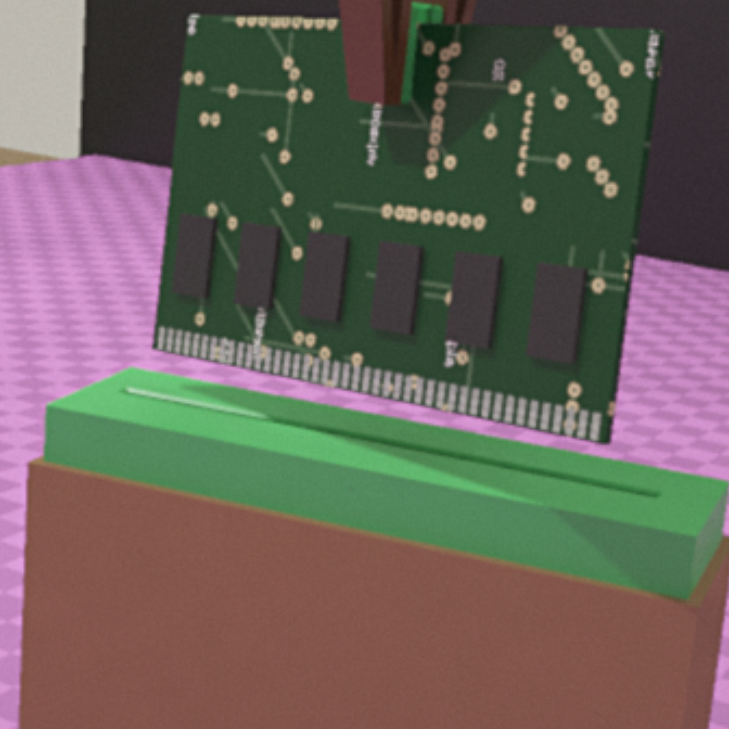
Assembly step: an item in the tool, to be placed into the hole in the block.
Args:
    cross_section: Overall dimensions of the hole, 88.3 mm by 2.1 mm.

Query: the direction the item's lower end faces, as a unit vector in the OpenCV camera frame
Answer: [-0.12, 0.99, 0.07]
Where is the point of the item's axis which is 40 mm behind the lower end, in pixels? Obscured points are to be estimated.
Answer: (389, 123)
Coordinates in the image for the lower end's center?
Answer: (357, 392)
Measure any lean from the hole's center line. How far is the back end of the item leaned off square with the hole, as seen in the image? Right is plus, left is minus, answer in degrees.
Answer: 2°
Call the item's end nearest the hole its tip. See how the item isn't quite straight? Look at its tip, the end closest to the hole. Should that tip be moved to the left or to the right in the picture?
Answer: Right
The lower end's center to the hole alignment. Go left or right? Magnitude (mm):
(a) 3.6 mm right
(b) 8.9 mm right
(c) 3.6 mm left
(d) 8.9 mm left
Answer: a
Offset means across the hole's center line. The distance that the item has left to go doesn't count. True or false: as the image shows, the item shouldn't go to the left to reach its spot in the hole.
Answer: True
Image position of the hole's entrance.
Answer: (376, 439)
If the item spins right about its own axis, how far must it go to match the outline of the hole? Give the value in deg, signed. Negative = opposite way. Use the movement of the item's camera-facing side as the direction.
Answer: 20
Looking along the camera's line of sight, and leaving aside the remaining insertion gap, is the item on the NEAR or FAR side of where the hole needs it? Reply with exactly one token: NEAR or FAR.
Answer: NEAR
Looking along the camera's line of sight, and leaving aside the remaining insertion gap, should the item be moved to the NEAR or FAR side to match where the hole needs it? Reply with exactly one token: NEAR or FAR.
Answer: FAR
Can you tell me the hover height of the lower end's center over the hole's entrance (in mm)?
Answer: 9.6 mm
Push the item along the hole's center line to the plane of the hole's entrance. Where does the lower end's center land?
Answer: (352, 453)
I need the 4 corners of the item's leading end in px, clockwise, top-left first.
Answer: (160, 351), (167, 351), (597, 442), (590, 442)
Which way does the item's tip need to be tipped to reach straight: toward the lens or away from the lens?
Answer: Away from the lens, by 10°.
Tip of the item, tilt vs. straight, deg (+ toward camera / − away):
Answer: 10°
